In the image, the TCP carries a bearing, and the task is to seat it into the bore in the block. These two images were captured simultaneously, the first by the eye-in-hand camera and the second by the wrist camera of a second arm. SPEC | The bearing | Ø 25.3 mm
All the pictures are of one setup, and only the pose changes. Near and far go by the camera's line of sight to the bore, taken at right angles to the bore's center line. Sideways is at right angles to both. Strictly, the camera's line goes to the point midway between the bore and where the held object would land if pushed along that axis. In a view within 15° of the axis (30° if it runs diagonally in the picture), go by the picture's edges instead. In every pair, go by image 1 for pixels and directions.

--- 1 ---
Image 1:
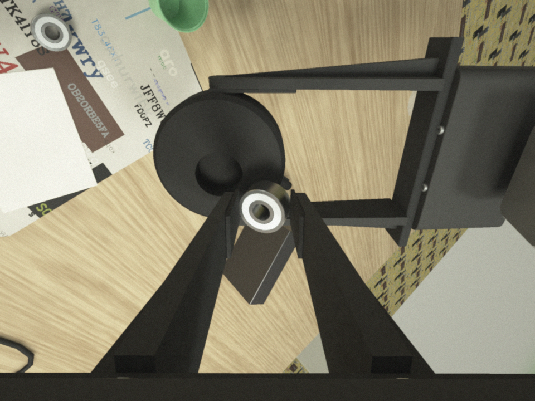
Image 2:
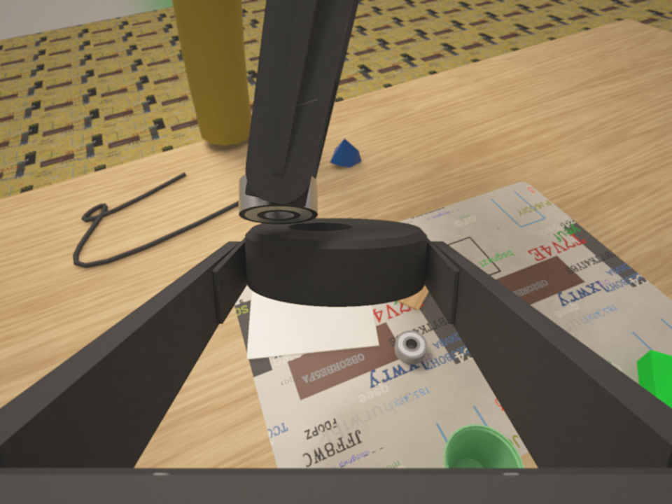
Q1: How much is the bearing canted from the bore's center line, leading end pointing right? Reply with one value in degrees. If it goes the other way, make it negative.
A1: 19.3
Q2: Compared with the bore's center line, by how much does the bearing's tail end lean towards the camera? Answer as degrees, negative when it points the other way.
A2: -5.6

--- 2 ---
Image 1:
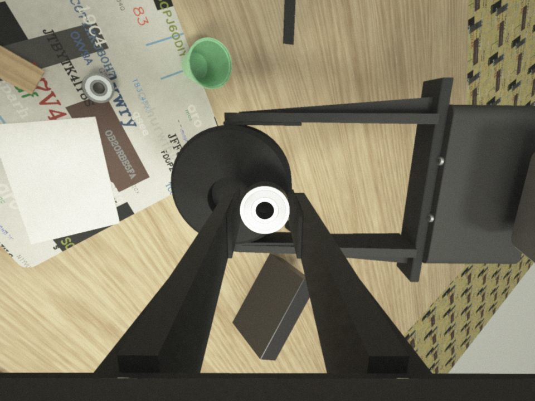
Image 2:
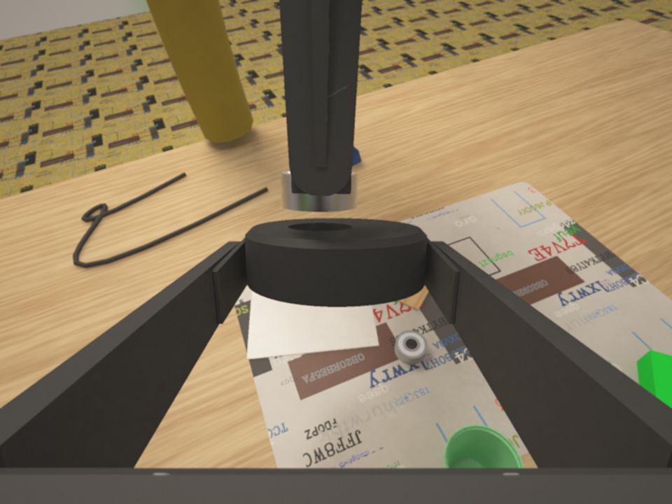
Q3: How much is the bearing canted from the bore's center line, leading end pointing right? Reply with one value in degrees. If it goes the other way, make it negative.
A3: -3.6
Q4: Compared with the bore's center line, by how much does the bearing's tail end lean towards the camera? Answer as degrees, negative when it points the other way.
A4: 2.0
